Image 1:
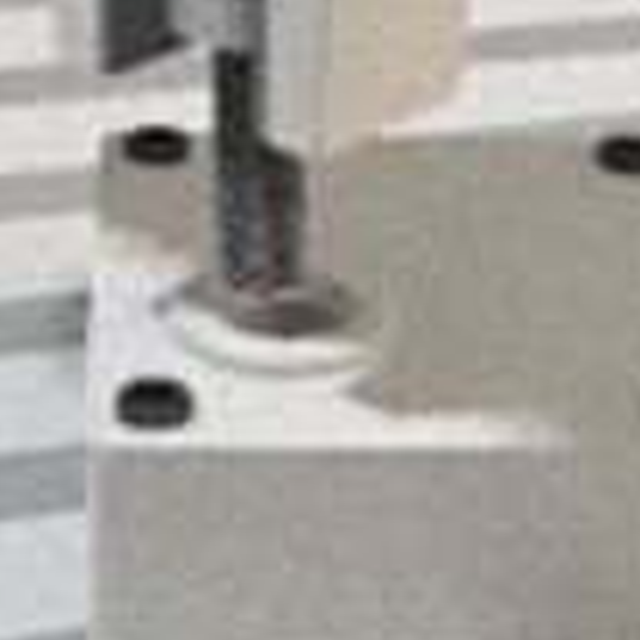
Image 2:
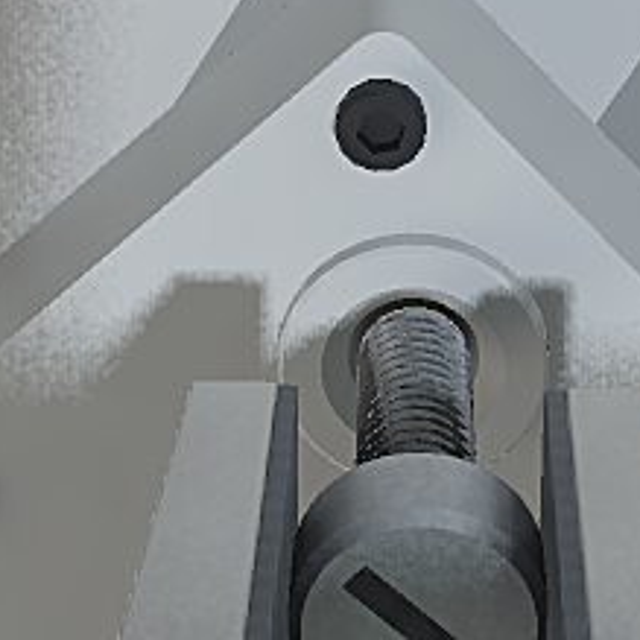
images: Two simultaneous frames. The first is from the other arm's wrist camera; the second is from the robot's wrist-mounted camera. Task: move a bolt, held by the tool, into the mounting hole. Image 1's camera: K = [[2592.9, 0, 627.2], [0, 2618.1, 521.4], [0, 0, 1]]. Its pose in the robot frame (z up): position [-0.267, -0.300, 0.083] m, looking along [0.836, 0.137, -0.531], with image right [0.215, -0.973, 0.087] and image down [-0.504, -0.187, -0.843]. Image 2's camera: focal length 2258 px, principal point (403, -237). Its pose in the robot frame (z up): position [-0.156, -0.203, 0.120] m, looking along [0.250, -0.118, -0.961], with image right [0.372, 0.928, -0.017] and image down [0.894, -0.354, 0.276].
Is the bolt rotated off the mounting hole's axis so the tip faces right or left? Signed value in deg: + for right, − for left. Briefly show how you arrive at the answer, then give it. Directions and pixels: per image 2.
Tip at (413, 355)
20 mm back along its center line: (417, 528)
If it were straight, that would be at (409, 527)
The difference has a component of 7.5 px right
At about 16.28 px/mm, that's 7.5 / 16.28 = 0.5 mm
Its back end leans asin(0.5 / 20) = 1° that way, so its tip points left
Answer: -1
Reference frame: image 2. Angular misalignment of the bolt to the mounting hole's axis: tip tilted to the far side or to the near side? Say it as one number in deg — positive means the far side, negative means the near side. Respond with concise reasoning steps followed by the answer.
If it were straight, the bolt would be seen about 31° from end-on
It's seen about 31° from end-on
Its back end leans 31 - 31 = 0°
Answer: 0
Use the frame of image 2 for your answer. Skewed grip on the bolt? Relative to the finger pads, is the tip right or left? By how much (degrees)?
1° left
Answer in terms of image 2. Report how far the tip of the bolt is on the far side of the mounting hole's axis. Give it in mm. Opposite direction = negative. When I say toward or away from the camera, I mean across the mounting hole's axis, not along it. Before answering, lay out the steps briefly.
Image 2: tip at (413, 355), mounting hole at (413, 370)
Image 1: tip at (259, 282), mounting hole at (283, 303)
Let g be the gap along the axis, d the offset away from image 2's camera, and s the offset to the right in image 2
s ≈ 0.0 mm
In image 2 it looks -1.0 mm out along the axis: 0.52 g + 0.86 d = -1.0
In image 1 it looks 1.7 mm out along the axis: 0.88 g + 0.35 d + 0.31 s = 1.7
Solving: g = 3.2 mm, d = -3.1 mm
Answer: -3.1
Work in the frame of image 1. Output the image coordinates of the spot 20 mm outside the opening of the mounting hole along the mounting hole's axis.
(287, 86)
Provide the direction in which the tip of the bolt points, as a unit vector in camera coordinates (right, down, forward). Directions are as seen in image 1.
[-0.07, 0.85, 0.52]
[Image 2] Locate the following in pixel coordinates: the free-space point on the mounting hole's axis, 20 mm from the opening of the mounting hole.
(409, 539)
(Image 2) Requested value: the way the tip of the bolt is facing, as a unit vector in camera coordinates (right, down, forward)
[-0.01, -0.28, 0.96]
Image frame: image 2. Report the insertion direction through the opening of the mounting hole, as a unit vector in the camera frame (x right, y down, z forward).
[0.02, -0.28, 0.96]
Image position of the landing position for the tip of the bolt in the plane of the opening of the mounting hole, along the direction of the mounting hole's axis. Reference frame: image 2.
(414, 331)
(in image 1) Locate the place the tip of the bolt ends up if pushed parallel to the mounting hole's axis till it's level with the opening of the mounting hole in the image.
(258, 315)
